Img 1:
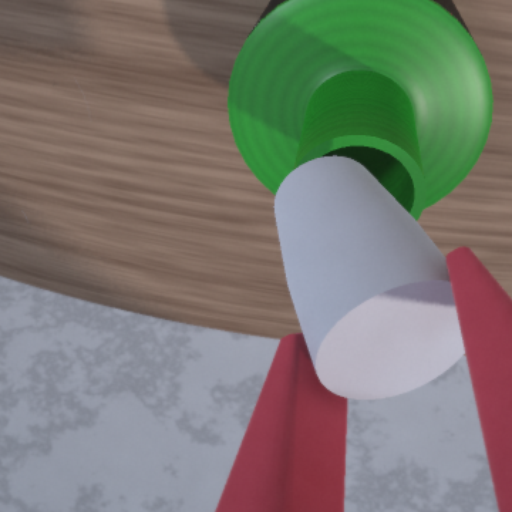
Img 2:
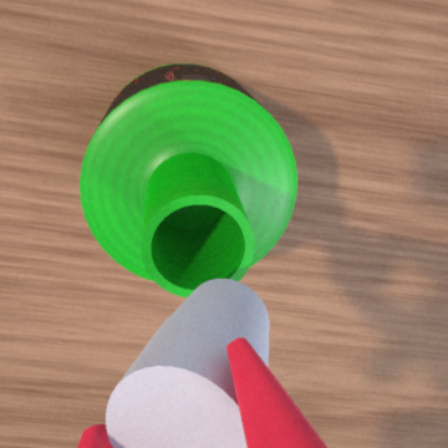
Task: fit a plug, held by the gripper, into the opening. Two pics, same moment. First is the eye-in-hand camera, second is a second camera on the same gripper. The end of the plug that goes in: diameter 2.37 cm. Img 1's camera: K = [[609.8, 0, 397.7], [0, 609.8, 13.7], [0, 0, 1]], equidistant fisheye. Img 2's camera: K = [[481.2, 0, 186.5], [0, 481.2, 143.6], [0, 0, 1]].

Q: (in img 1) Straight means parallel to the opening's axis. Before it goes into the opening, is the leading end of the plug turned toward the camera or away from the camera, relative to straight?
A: toward
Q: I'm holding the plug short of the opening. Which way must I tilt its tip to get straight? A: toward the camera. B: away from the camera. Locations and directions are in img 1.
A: B
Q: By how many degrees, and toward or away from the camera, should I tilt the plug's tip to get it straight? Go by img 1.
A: 3 degrees, away from the camera.
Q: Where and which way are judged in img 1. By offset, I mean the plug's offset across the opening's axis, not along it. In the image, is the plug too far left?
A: Yes
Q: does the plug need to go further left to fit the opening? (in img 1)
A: no
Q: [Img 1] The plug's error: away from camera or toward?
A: Toward the camera.
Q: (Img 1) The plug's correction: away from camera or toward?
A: Away from the camera.
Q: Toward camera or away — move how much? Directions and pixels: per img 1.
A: 8.7 mm away from the camera.
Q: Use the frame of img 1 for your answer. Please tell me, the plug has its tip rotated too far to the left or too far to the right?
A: Too far to the left.
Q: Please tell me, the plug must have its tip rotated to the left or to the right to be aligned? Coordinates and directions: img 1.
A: To the right.
